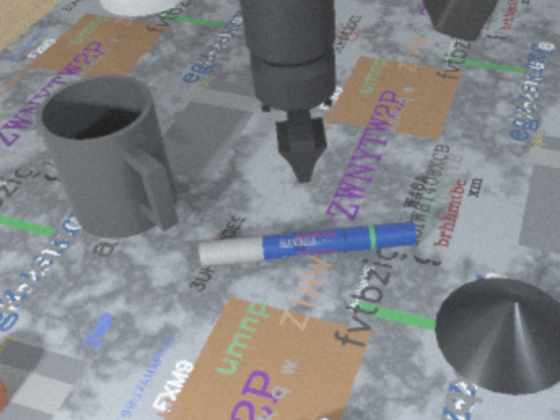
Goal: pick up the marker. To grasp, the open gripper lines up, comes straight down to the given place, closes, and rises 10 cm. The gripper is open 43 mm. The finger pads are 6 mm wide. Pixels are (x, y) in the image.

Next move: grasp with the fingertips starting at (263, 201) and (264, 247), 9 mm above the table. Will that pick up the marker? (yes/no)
no
